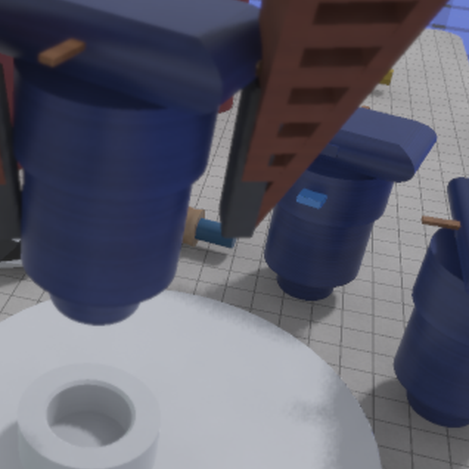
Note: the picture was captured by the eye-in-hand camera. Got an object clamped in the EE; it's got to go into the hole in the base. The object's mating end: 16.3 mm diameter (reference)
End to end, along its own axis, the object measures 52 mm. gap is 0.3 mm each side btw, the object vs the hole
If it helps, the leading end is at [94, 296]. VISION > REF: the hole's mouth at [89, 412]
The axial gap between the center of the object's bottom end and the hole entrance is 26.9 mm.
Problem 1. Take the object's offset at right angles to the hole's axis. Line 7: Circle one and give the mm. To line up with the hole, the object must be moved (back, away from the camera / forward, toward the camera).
Forward, toward the camera, 2.4 mm

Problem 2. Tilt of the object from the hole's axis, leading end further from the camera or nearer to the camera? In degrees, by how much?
further, 1.5 degrees

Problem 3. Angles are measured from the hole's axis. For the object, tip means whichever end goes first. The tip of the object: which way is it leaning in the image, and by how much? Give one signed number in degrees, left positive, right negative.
2.5°
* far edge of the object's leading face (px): [96, 270]
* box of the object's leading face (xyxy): [51, 270, 138, 325]
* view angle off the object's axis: 50.9 degrees
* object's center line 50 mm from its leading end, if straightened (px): [108, 6]
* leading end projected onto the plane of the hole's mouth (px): [89, 403]
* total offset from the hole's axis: 2.4 mm
